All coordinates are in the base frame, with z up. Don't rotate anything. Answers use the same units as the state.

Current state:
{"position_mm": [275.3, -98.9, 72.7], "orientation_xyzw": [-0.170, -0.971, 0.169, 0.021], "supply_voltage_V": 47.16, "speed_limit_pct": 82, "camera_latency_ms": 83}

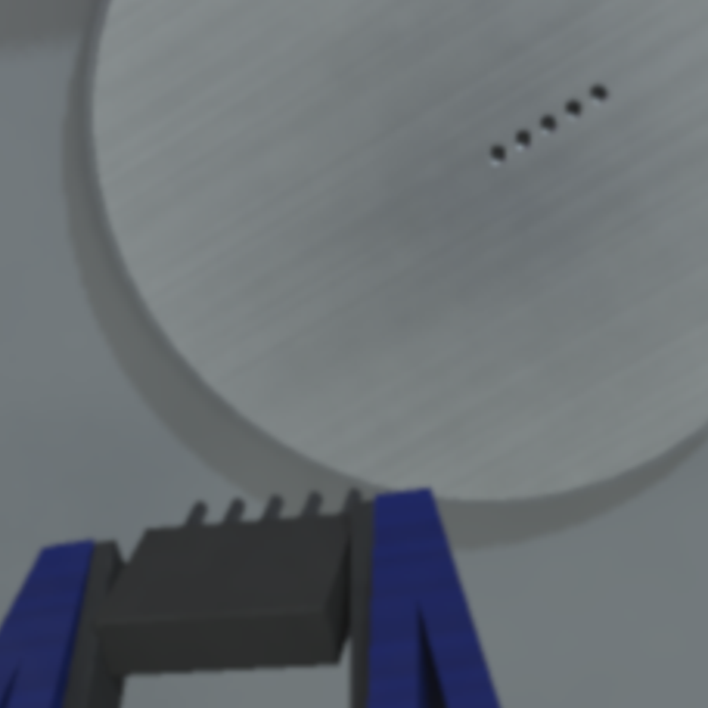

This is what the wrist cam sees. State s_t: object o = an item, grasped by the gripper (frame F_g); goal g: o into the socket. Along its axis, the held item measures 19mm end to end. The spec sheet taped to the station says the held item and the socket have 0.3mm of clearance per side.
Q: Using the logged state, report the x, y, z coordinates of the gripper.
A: [275.3, -98.9, 72.7]
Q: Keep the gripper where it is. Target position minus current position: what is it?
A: [0.0, 0.0, 0.0]
